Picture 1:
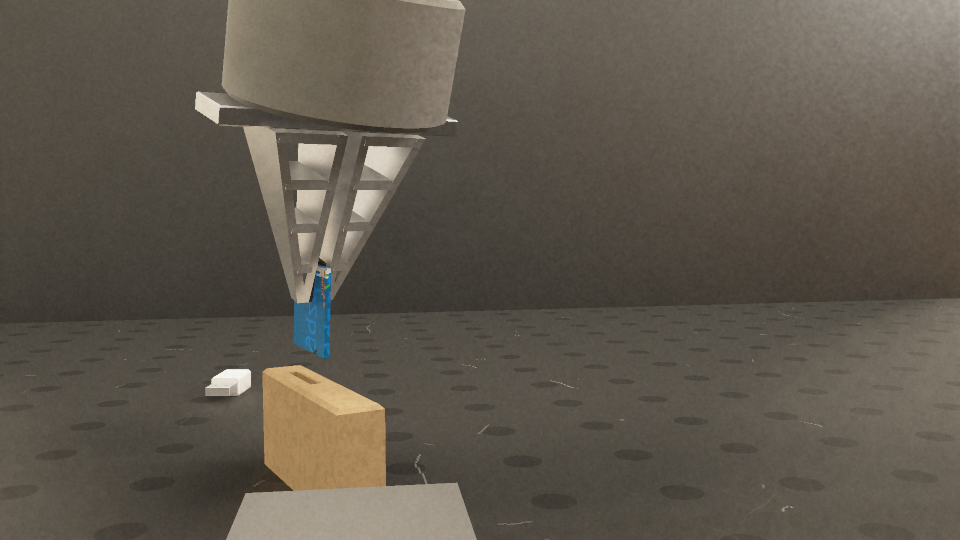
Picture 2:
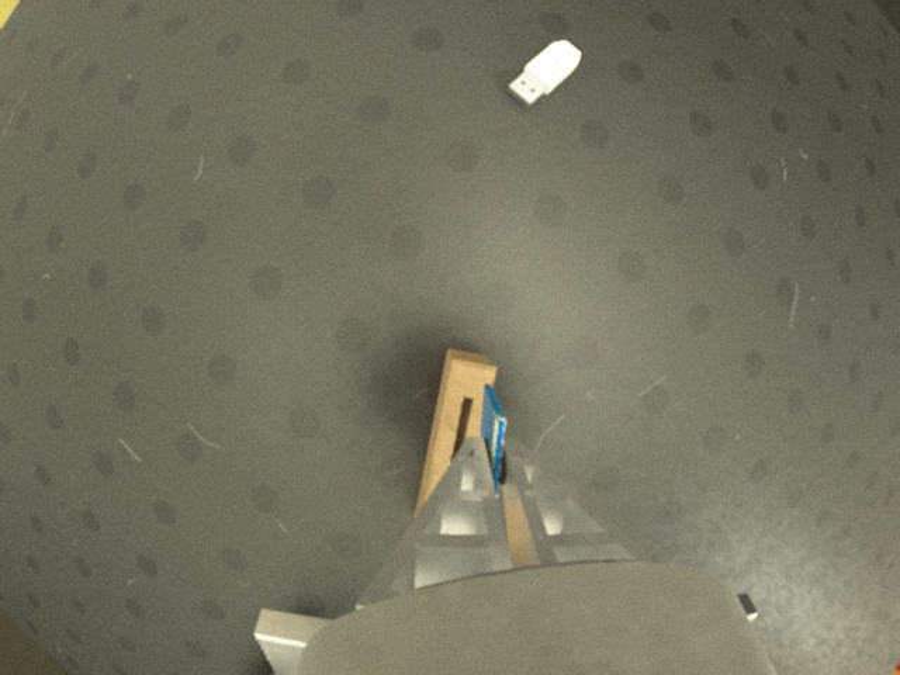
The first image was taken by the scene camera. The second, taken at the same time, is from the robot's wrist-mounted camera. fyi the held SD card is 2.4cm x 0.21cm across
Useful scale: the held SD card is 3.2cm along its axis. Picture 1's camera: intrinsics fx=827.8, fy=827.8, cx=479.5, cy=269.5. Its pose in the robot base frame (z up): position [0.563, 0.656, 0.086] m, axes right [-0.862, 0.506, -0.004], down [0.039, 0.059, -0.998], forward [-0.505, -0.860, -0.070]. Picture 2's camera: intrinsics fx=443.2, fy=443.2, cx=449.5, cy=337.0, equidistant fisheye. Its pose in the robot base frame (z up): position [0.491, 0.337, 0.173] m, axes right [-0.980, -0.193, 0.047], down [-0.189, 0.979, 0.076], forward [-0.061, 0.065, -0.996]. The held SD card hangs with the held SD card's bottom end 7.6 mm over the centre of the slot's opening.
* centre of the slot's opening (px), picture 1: (303, 377)
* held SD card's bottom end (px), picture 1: (311, 351)
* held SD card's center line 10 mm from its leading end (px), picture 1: (311, 323)
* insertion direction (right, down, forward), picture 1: [0.00, 1.00, 0.07]
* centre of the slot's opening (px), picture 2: (461, 433)
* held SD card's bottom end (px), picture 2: (484, 419)
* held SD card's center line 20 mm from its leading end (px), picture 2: (491, 445)
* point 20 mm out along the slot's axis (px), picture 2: (465, 452)
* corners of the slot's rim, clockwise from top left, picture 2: (463, 397), (473, 398), (458, 468), (449, 466)
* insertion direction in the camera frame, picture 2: [-0.05, -0.08, 1.00]
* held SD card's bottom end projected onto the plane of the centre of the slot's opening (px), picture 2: (481, 414)
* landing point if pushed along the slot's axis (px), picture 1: (311, 371)
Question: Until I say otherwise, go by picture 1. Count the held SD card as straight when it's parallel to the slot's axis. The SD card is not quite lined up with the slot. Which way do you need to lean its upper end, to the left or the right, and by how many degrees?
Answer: To the left, 2°
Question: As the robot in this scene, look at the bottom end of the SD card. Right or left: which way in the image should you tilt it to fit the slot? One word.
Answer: right
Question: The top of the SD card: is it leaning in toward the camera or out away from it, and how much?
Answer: In toward the camera, 6 degrees
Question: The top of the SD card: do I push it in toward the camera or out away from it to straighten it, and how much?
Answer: Out away from the camera, 6 degrees
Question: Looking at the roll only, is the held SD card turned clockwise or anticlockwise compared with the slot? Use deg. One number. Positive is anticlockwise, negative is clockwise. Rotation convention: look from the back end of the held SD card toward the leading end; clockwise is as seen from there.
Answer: 8
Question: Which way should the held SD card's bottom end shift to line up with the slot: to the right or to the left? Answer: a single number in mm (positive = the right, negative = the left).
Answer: -2.7
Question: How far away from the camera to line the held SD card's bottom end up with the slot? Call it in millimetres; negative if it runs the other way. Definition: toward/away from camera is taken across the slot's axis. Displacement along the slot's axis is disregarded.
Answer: -9.3
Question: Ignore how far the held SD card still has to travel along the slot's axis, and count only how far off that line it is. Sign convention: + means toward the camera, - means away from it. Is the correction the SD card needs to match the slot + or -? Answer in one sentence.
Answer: The correction is +.
